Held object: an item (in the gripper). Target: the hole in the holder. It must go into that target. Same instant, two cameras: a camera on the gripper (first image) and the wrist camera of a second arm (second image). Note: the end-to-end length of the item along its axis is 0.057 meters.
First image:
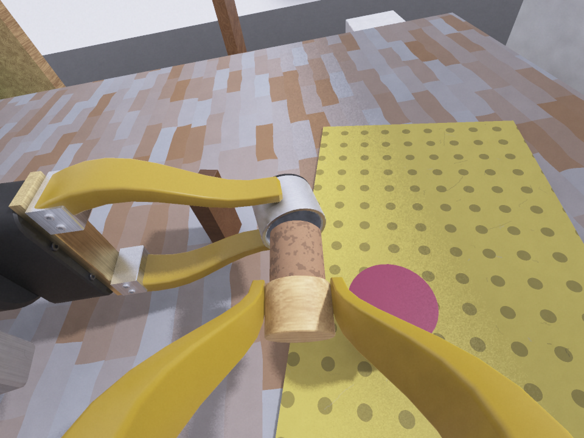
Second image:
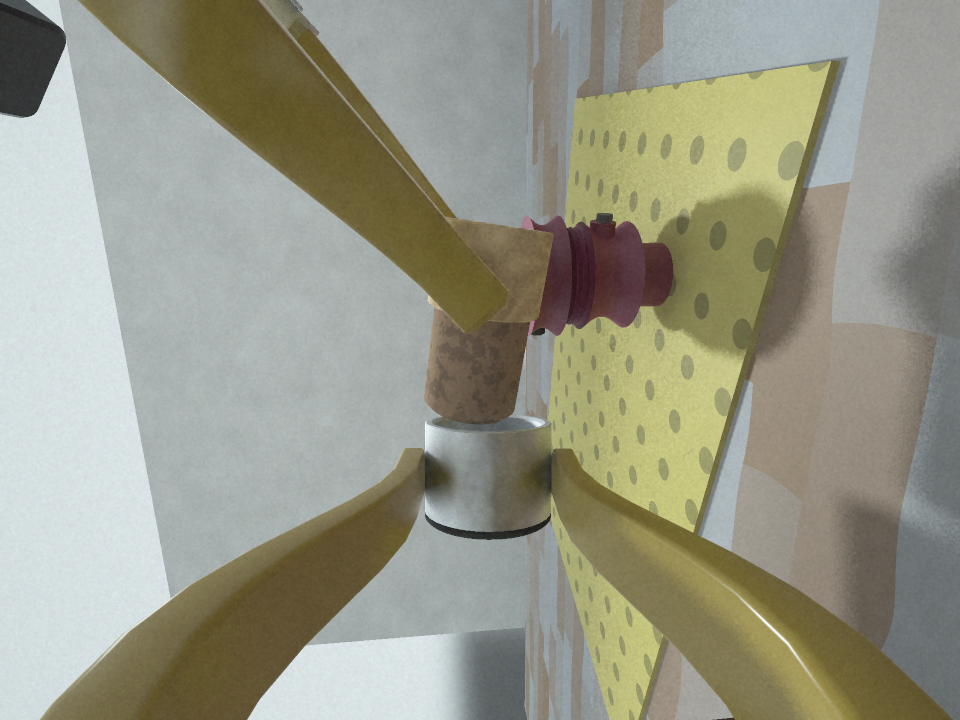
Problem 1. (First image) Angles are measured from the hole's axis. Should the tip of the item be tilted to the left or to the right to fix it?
The tip should be tilted to the left.
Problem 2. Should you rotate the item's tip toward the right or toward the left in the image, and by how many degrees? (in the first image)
Toward the left, 16.6°
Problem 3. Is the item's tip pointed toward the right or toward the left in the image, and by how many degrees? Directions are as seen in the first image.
Toward the right, 16.6°
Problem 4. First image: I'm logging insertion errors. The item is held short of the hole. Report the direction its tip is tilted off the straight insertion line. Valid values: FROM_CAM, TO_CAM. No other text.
TO_CAM
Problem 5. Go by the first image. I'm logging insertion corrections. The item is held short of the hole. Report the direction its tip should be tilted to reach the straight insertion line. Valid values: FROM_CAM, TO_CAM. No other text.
FROM_CAM
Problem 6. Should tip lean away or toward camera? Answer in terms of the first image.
away
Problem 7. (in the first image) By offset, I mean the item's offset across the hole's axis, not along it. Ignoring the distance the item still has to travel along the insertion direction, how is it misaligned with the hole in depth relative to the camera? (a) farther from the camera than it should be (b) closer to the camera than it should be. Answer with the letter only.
b
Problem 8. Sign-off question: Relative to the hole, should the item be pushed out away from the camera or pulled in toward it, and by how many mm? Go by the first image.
Out away from the camera, 6.3 mm
